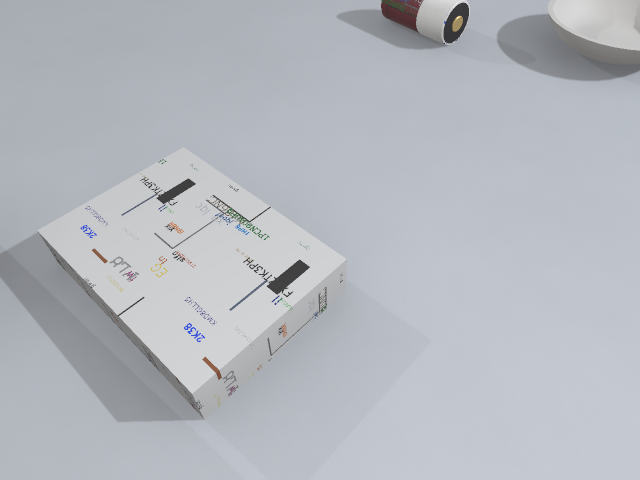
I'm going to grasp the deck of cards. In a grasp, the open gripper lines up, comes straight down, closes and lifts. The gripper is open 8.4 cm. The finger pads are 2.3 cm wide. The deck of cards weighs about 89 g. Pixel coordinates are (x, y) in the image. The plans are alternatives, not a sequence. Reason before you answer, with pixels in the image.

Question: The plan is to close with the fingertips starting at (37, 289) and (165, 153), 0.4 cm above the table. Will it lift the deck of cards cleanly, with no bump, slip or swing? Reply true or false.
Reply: Way in: clear.
The fingers overlap it by 1.5 cm from their tips.
They meet a corner or a slope.
That's too steep for friction to hold.
Answer: false

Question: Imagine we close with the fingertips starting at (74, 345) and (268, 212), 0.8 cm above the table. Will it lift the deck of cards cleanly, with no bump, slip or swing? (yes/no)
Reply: Way in: clear.
The fingers overlap it by 1.1 cm from their tips.
Width at the pads: 6.4 cm
Once gripped, the pads press on it head-on.
Weight: about 89 g
Center of mass: (192, 260), 0.0 cm horizontally from the middle of where it's gripped
The pads can hold that.
Answer: yes

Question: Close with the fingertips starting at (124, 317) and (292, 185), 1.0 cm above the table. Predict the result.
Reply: Way in: a finger hits the deck of cards at (137, 323).
Answer: A finger hits the deck of cards on the way in.
